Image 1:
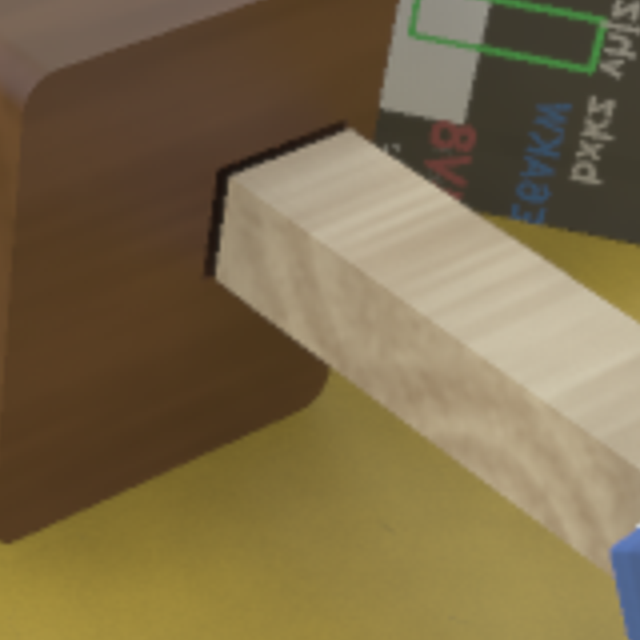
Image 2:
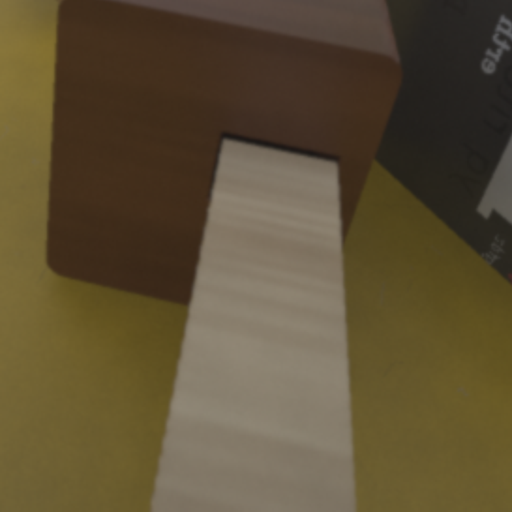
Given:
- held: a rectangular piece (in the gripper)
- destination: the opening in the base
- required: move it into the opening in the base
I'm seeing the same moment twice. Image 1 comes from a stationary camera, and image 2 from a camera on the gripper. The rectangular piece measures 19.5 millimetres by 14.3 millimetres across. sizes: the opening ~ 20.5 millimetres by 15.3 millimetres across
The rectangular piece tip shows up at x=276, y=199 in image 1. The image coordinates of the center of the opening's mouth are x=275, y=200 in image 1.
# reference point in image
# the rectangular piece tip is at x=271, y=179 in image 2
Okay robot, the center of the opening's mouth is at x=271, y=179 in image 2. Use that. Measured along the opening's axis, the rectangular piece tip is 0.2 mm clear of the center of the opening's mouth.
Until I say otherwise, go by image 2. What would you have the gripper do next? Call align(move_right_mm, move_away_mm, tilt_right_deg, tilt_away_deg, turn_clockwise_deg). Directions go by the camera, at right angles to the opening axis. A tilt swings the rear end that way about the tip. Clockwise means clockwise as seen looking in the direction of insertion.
align(0.0, 0.2, 0, 0, 0)
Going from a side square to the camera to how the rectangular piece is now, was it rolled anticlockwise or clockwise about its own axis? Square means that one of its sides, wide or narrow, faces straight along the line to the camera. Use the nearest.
clockwise
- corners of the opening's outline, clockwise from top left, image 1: x=219, y=170, x=346, y=121, x=327, y=228, x=204, y=279
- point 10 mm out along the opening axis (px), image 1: x=331, y=240
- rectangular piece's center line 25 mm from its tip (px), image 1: x=421, y=302
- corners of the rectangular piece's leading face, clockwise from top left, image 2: x=230, y=142, x=328, y=162, x=311, y=214, x=219, y=194
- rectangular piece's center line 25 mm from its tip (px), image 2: x=263, y=287
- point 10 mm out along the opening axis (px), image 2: x=268, y=217
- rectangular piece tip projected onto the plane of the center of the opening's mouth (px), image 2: x=271, y=178
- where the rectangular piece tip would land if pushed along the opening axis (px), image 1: x=275, y=199
